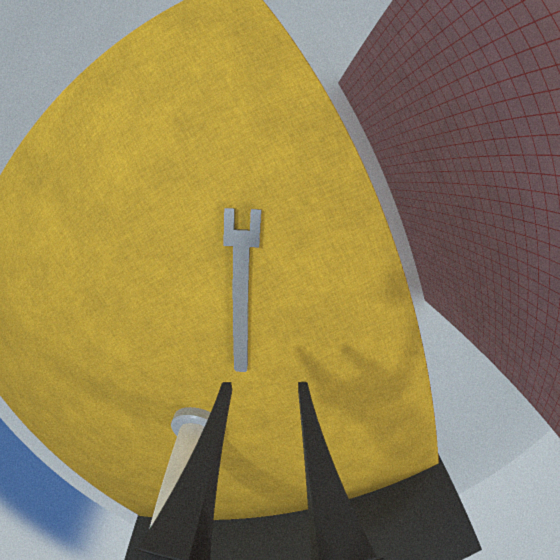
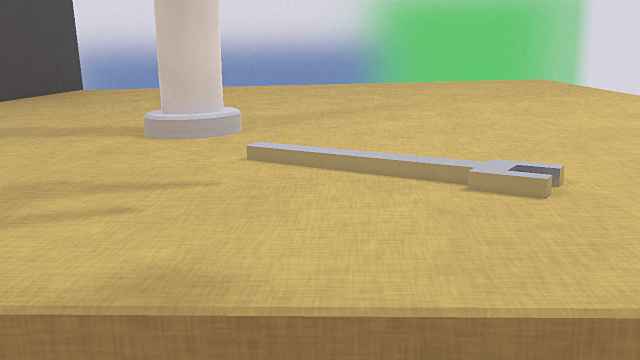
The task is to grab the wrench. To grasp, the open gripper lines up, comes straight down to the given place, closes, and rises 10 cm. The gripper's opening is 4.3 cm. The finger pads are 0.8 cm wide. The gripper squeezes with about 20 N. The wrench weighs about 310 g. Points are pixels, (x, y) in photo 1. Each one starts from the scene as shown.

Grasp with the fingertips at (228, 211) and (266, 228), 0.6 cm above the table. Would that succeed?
No

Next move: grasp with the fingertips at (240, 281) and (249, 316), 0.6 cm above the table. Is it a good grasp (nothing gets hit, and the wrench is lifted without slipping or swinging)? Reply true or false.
false

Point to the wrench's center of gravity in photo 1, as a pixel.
(240, 292)

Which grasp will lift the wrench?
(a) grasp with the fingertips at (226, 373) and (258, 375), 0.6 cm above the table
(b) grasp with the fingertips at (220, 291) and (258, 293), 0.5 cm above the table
(b)

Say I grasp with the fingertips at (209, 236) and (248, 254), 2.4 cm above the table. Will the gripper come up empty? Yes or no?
Yes

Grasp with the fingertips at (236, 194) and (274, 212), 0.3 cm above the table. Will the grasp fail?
Yes

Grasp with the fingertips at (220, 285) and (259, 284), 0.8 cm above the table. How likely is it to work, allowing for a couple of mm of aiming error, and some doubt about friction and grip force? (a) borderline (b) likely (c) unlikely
a
